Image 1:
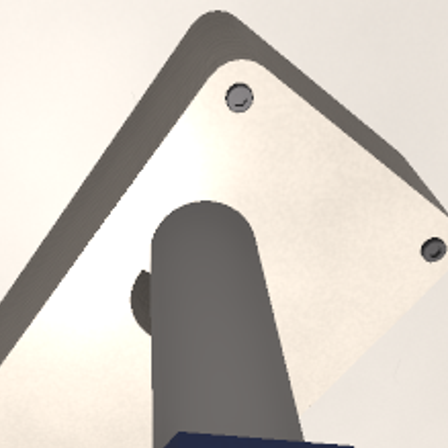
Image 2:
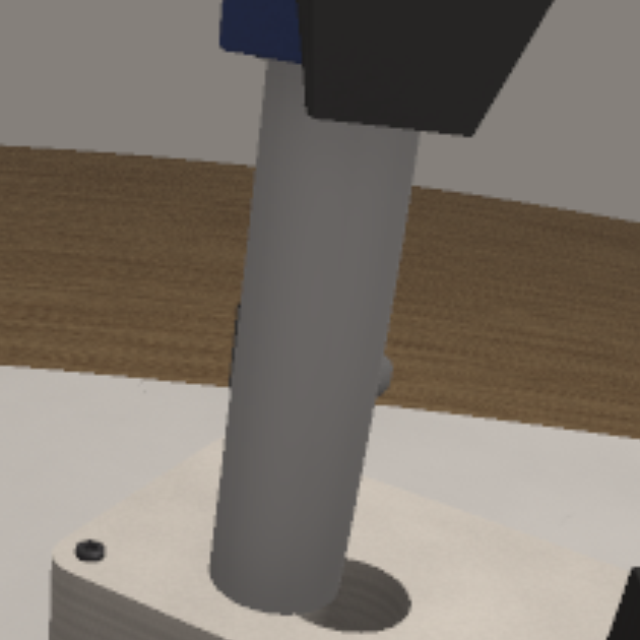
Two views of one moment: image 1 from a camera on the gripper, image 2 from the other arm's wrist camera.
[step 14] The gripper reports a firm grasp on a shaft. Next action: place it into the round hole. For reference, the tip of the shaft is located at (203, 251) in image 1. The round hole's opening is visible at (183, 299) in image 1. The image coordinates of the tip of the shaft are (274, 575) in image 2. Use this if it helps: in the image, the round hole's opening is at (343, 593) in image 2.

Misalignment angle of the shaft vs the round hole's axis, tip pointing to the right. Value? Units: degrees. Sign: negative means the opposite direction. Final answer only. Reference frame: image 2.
0
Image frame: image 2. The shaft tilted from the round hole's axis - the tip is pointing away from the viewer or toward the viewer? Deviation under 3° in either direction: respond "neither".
neither
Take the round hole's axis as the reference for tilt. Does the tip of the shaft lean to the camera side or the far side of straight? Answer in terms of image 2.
It leans to the far side, by 2°.
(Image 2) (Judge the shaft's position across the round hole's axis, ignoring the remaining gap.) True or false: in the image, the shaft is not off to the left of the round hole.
False
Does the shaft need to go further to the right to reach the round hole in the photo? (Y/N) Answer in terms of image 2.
Y
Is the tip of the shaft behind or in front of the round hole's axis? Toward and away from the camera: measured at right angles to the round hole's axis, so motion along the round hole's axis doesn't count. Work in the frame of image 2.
behind
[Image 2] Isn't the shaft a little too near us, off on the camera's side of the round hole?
No
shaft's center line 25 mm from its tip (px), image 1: (212, 326)
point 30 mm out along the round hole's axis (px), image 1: (198, 395)
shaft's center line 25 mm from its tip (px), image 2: (300, 413)
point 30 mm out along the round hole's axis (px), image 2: (380, 392)
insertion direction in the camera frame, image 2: [-0.07, 0.86, 0.51]
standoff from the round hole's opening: 0.5 mm
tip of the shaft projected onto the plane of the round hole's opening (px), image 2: (274, 578)
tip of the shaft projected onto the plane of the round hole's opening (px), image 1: (202, 250)
